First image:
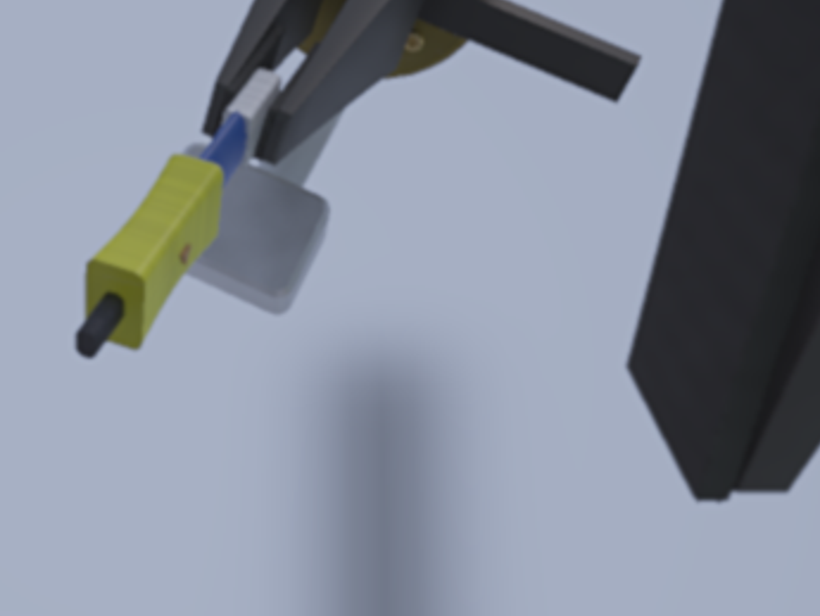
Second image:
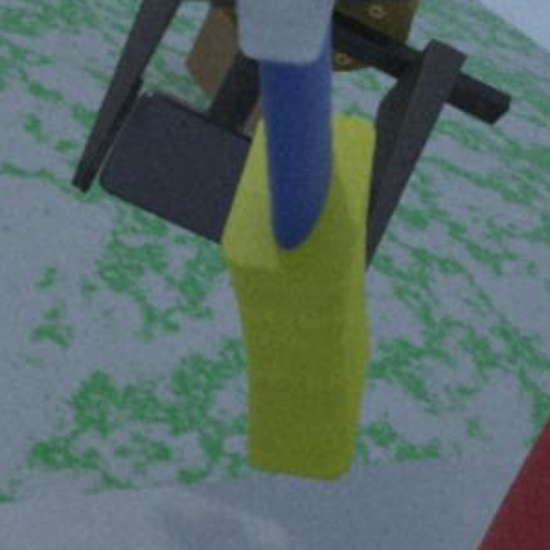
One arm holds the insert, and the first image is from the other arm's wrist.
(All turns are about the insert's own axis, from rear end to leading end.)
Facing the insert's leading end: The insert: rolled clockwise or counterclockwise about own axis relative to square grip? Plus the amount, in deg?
Counterclockwise, 9.5°
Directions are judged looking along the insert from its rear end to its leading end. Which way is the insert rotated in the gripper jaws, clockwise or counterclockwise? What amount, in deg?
Clockwise, 9.5°
